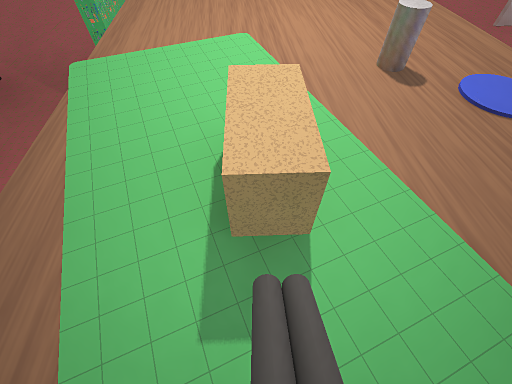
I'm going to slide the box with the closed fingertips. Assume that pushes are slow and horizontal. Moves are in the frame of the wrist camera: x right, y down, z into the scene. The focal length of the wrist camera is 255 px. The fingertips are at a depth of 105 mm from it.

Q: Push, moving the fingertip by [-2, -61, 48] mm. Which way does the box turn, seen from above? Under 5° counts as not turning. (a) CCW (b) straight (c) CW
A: b

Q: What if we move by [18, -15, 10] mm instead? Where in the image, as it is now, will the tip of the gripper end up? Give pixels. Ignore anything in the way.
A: [318, 248]

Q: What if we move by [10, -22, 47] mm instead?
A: [290, 223]
